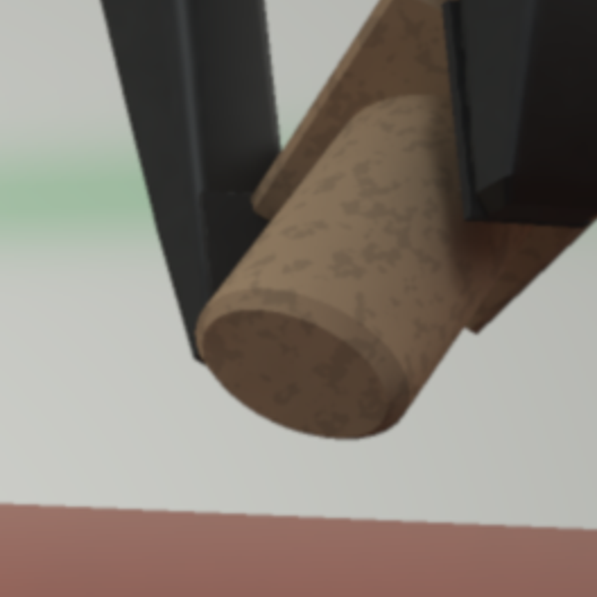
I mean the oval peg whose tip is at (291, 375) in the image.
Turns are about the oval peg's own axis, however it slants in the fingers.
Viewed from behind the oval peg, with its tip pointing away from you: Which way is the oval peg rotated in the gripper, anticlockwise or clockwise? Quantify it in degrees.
clockwise, 19 degrees
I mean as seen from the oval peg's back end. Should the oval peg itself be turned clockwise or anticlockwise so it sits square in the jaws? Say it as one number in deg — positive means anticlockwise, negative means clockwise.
19
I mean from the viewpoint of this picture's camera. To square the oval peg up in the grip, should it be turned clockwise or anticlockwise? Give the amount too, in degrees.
clockwise, 19 degrees
